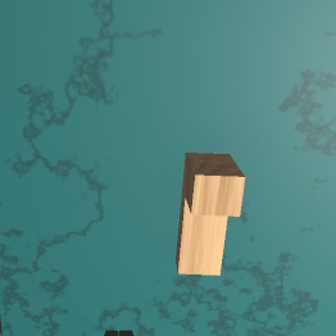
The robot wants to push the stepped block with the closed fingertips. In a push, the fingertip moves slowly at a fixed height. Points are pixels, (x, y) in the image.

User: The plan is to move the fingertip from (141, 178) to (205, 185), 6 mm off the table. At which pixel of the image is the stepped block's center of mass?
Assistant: (206, 206)

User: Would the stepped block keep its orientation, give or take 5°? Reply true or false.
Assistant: false
